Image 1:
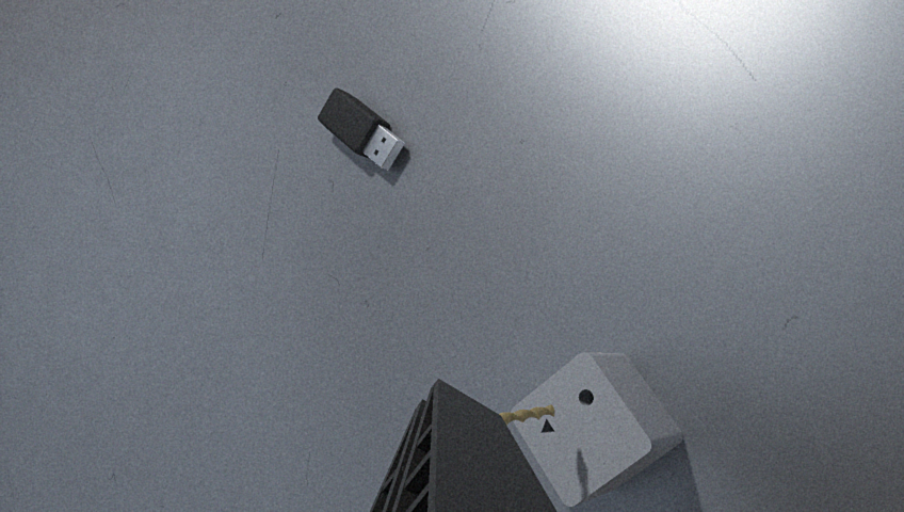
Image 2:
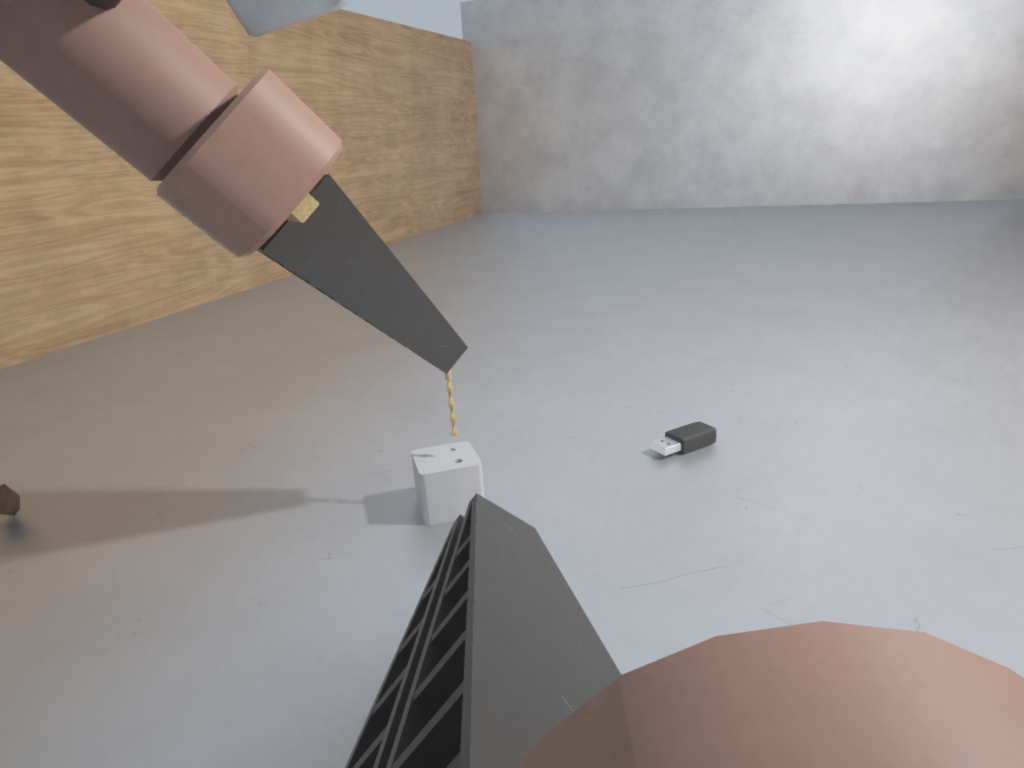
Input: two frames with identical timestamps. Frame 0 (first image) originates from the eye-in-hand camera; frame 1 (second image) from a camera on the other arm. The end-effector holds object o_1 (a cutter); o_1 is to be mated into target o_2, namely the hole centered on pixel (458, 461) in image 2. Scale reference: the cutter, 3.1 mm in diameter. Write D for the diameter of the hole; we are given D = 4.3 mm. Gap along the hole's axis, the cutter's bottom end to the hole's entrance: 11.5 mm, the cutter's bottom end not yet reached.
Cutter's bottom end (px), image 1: (552, 410)
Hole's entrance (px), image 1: (586, 397)
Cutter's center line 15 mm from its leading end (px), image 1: (523, 415)
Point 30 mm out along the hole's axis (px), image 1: (534, 402)
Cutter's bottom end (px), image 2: (454, 435)
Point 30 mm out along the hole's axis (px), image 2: (453, 403)
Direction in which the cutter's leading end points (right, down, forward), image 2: [0.08, 0.95, 0.29]
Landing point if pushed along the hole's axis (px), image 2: (456, 456)
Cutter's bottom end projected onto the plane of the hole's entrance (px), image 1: (571, 408)

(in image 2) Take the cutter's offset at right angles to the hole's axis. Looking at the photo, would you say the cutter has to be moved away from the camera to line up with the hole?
No

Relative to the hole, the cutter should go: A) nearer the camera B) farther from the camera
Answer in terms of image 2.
A

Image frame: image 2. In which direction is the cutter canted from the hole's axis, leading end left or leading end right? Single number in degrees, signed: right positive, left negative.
1

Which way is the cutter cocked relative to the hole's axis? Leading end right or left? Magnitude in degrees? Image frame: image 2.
1° right

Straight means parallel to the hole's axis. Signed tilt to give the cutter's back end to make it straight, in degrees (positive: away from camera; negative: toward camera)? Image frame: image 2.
-2°

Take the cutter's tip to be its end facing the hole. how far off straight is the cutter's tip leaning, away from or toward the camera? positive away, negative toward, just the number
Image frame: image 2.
-2°

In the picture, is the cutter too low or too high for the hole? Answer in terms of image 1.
It's too low in the picture.

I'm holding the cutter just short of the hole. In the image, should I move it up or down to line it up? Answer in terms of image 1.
up
